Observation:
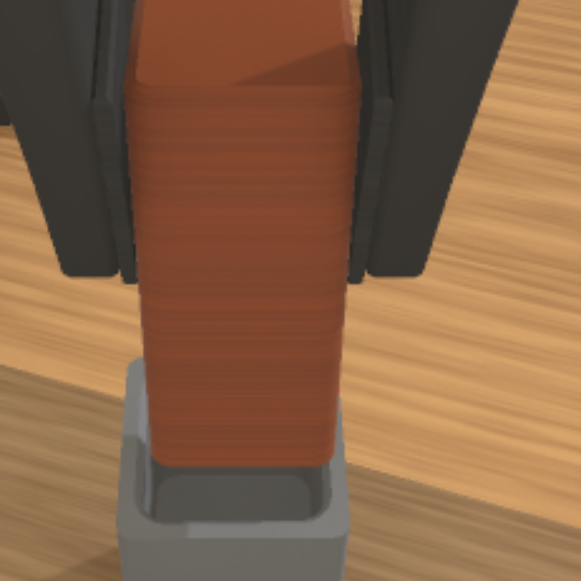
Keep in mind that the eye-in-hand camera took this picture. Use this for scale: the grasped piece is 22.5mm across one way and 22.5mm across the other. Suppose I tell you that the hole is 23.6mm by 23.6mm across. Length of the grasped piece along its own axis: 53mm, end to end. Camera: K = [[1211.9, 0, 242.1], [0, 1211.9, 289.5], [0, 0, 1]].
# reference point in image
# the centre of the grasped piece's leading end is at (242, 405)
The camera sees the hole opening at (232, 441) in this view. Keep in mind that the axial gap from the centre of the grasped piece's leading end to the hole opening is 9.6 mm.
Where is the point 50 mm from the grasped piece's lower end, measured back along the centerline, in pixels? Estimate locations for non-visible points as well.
(242, 62)
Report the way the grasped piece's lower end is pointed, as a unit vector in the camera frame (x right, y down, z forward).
[0.00, 0.76, 0.66]
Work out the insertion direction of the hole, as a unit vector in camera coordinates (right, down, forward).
[0.00, 0.68, 0.73]
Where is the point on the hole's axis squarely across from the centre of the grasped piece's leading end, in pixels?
(232, 397)
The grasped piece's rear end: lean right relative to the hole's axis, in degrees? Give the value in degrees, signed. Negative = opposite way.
0
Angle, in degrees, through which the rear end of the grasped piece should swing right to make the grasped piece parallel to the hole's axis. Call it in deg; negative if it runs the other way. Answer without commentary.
0
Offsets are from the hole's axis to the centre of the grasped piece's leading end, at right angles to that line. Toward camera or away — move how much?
1.3 mm away from the camera.
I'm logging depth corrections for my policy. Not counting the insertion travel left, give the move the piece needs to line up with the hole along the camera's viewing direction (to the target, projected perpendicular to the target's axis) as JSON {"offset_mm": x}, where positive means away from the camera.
{"offset_mm": 1.3}
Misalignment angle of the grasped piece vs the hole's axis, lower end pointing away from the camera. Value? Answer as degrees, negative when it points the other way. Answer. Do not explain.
-6
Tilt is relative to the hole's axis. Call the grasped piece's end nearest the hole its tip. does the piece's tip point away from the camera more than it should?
no
